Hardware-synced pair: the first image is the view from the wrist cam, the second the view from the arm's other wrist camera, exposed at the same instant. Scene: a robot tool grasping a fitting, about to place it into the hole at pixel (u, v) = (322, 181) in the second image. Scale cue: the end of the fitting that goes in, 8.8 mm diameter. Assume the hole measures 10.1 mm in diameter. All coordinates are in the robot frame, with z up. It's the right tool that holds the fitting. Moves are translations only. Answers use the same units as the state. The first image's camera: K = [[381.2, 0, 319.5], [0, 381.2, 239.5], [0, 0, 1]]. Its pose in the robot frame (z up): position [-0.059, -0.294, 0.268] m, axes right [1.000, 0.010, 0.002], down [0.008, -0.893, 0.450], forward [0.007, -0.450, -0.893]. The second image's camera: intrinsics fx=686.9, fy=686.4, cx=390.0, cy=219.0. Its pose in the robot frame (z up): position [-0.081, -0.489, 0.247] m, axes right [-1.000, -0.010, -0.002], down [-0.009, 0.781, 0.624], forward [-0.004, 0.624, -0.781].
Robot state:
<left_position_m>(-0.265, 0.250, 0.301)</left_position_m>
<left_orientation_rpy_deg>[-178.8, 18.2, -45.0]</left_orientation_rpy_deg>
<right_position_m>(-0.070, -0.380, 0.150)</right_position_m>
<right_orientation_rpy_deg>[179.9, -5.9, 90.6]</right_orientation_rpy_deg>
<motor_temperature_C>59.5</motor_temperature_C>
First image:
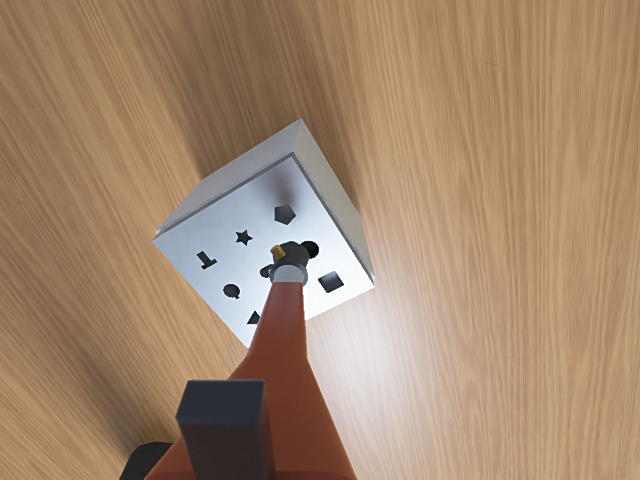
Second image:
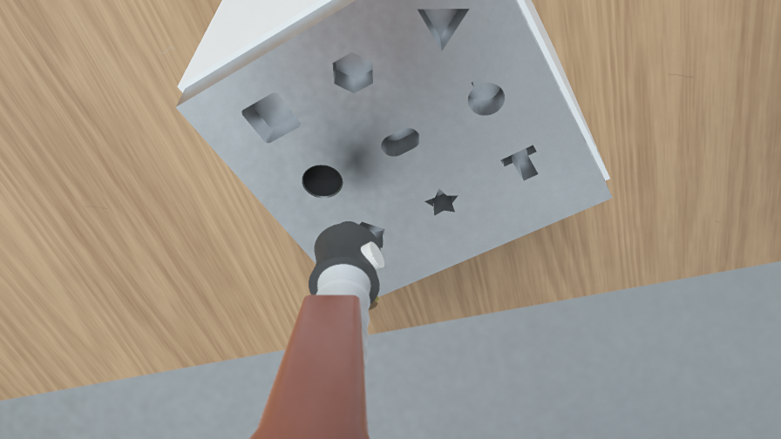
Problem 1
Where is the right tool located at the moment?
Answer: (-0.070, -0.380, 0.150)

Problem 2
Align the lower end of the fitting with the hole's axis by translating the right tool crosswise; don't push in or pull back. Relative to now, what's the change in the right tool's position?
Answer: (0.007, -0.008, 0.000)

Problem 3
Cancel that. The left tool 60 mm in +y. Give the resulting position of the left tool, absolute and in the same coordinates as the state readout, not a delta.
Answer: (-0.265, 0.310, 0.301)
